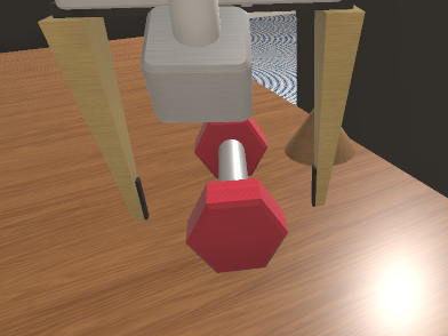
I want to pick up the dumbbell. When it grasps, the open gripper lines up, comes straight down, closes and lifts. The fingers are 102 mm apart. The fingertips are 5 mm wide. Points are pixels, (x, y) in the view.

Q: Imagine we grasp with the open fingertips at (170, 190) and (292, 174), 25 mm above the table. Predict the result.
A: It's held firmly, and lifts cleanly.
